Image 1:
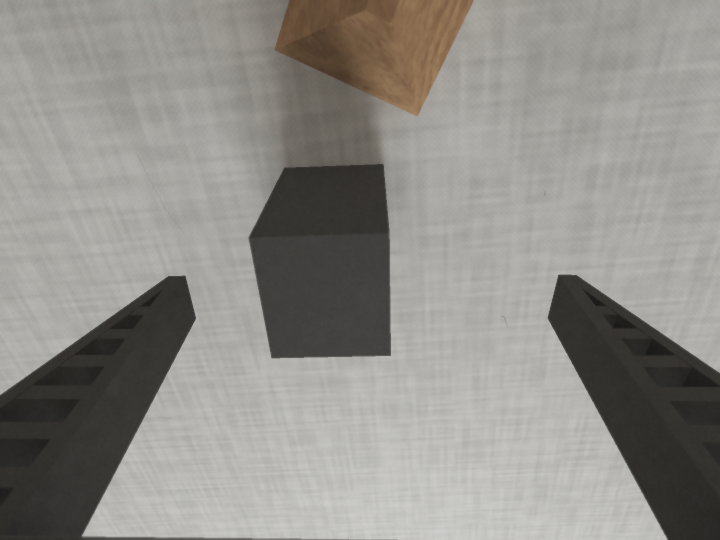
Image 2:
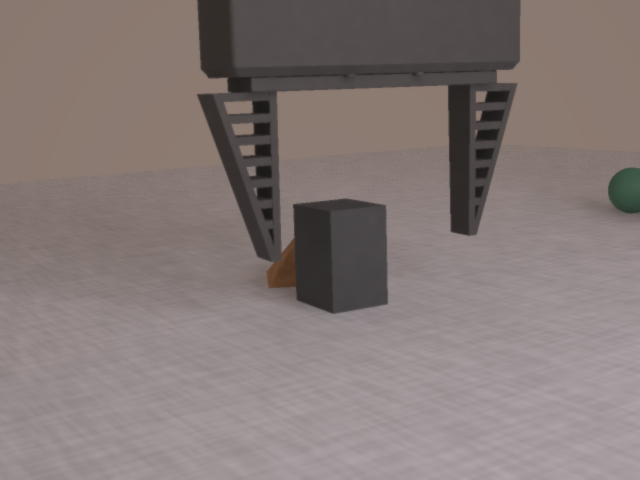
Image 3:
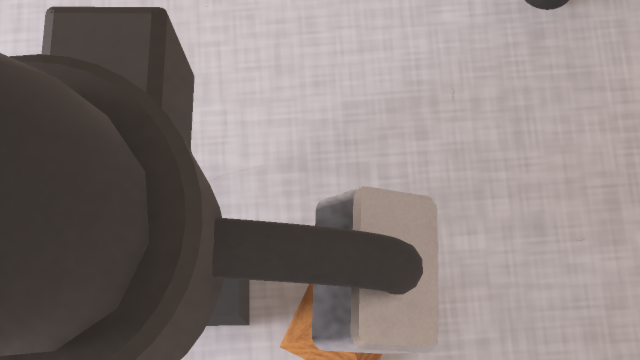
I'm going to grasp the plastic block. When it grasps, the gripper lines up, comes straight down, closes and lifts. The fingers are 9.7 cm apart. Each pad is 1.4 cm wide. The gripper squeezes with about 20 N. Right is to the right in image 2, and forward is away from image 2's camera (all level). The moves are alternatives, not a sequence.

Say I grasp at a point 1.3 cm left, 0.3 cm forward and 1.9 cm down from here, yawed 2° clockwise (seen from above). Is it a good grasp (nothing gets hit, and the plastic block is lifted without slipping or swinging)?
Yes

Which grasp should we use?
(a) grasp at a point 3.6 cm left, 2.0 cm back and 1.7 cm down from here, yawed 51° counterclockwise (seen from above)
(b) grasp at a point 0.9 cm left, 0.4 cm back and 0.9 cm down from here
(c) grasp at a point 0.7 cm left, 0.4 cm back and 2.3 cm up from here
(b)

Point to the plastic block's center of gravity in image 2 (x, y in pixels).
(340, 253)

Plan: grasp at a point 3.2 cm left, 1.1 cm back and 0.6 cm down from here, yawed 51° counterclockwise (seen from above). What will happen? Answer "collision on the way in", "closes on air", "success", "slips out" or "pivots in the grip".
slips out

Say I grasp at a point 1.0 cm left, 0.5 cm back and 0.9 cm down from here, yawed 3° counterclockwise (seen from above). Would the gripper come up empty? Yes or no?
No

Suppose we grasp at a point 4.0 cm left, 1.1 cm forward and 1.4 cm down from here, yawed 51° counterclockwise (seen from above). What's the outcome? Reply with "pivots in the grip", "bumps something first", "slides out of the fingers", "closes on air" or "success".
bumps something first

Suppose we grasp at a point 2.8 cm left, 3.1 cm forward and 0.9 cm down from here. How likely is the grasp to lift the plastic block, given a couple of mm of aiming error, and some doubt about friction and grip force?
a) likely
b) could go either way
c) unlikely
c
